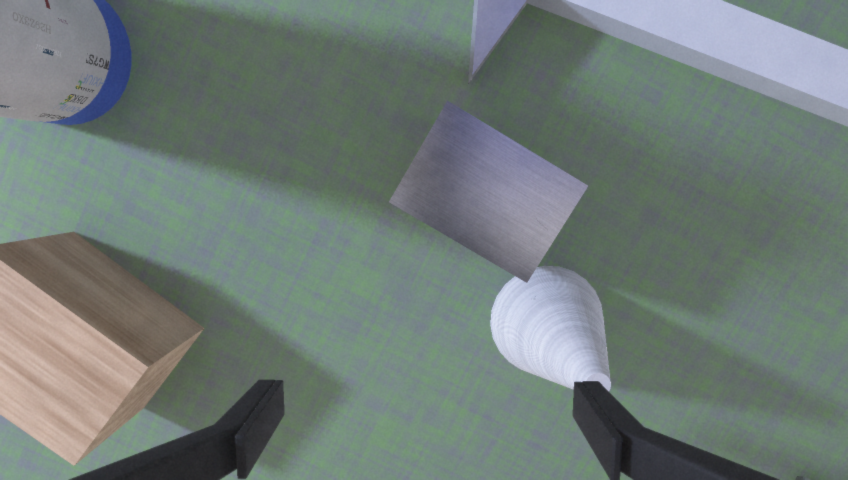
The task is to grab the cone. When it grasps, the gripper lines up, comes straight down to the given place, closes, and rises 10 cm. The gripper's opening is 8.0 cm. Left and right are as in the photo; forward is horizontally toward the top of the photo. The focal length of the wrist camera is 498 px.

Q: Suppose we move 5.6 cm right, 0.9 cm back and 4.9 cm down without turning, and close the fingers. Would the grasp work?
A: Yes

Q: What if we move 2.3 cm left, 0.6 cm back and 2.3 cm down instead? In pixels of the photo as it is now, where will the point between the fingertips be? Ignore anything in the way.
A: (357, 381)

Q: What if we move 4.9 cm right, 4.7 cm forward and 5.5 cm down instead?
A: (559, 212)

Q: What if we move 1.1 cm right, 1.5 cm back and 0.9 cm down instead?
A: (465, 432)

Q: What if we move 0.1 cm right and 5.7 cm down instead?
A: (431, 332)

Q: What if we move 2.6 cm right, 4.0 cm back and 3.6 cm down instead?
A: (500, 457)

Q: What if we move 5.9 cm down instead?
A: (428, 331)

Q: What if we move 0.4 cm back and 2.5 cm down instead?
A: (428, 374)
